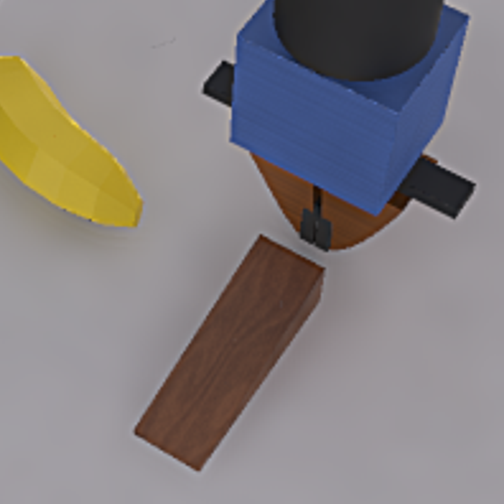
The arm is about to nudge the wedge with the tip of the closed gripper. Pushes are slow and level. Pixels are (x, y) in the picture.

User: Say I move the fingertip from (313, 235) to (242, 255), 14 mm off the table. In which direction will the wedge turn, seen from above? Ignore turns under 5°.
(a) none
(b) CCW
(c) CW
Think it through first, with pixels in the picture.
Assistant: In the picture, it goes mostly left.
The center of mass is at (245, 333). Projected to the push's height, it's at (246, 323).
The push's line passes above the center of mass.
Pushing left, above the center of mass, turns it counterclockwise.
Answer: b
